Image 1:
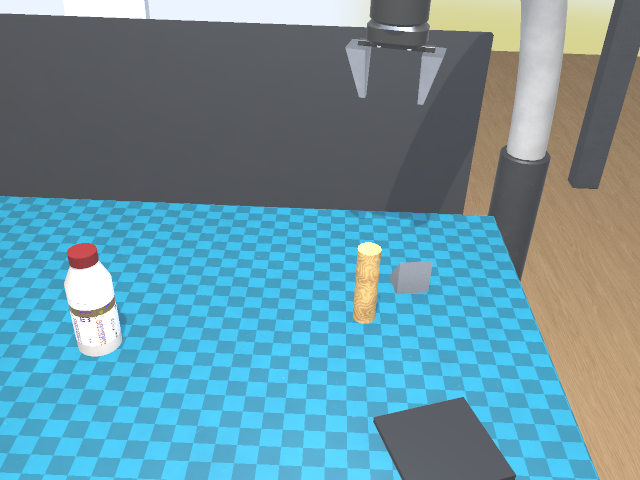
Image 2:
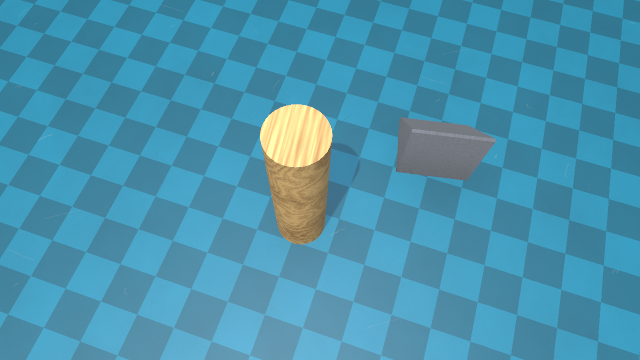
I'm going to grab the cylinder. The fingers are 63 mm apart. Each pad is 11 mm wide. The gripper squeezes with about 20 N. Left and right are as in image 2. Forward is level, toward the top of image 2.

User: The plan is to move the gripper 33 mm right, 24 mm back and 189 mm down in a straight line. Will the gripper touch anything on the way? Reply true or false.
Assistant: false
